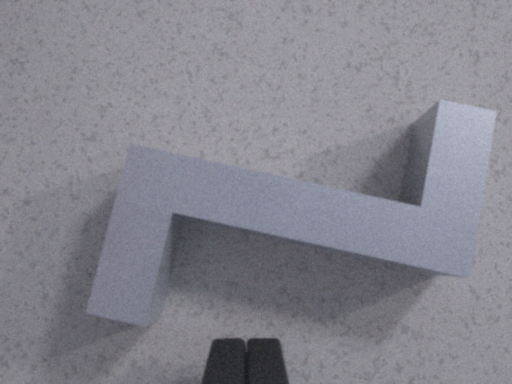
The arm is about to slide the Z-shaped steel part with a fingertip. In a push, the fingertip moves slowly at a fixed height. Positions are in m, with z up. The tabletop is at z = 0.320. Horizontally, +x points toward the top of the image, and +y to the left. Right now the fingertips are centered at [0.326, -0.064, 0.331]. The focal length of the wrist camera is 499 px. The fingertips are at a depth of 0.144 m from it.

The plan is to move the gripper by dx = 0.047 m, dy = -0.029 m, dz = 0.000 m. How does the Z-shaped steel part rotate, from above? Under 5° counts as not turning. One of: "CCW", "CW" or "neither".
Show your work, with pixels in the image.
The push goes from [246, 368] to [342, 206].
In the image, it goes mostly up.
The center of mass is at [293, 213].
The push's line passes right of the center of mass.
Pushing up, right of the center of mass, turns it counterclockwise.
Answer: CCW
